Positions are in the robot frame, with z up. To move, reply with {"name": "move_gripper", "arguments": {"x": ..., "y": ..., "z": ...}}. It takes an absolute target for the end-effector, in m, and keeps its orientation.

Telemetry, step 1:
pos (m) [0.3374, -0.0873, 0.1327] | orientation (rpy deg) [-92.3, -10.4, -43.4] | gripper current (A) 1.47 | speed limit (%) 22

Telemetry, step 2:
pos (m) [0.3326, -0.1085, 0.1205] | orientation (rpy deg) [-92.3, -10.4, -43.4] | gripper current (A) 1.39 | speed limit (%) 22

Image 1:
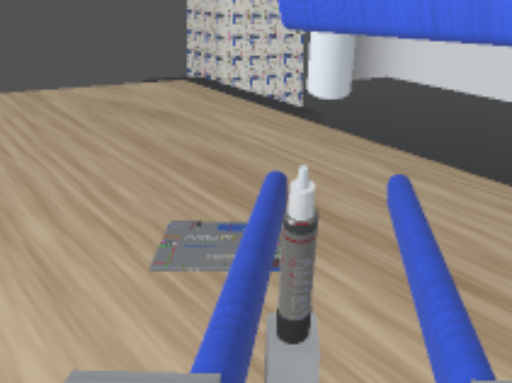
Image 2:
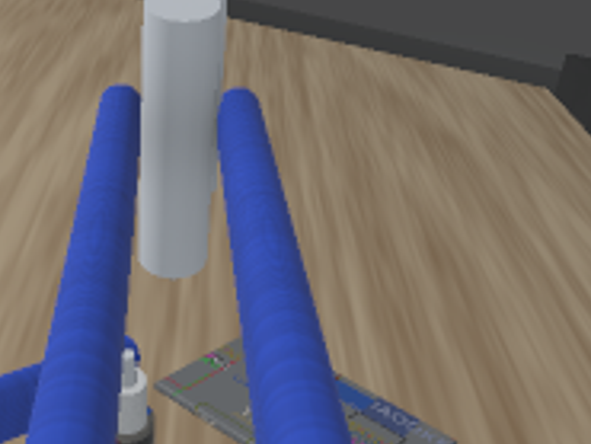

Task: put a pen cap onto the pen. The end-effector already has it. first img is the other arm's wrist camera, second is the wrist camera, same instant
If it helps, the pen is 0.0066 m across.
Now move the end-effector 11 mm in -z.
{"name": "move_gripper", "arguments": {"x": 0.3326, "y": -0.1085, "z": 0.1095}}
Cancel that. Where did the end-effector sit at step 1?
[0.3374, -0.0873, 0.1327]
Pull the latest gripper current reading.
1.39 A
